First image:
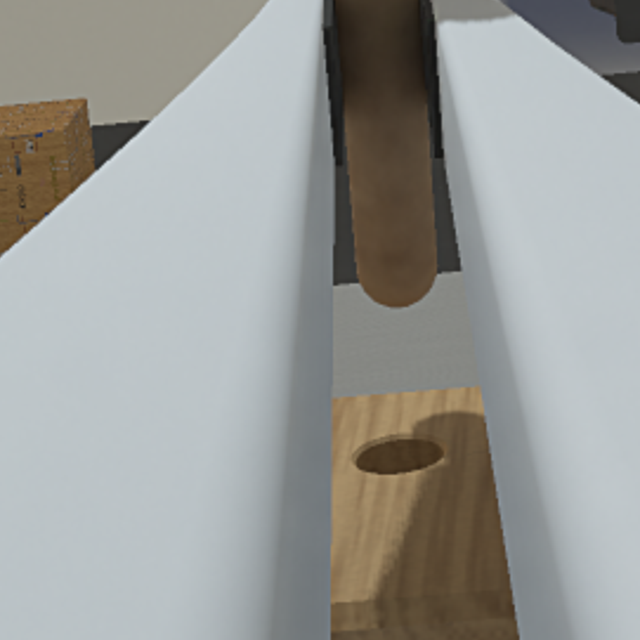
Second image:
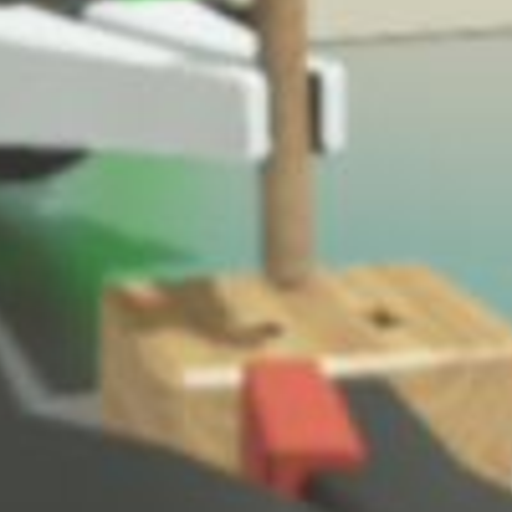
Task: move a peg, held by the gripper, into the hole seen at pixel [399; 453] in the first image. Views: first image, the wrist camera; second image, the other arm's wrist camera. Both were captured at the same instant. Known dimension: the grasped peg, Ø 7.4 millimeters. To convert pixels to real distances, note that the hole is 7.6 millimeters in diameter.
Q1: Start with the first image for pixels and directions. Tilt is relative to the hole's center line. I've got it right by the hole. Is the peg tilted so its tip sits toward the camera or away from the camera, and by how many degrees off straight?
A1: Tip away from the camera, 7.5°

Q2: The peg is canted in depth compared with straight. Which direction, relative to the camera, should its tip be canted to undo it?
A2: Toward the camera

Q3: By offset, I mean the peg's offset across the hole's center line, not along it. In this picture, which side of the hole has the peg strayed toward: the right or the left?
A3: It has strayed toward the right.

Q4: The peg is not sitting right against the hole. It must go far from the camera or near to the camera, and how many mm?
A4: Near to the camera, by 10.8 mm.

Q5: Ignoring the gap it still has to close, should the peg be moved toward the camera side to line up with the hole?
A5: Yes
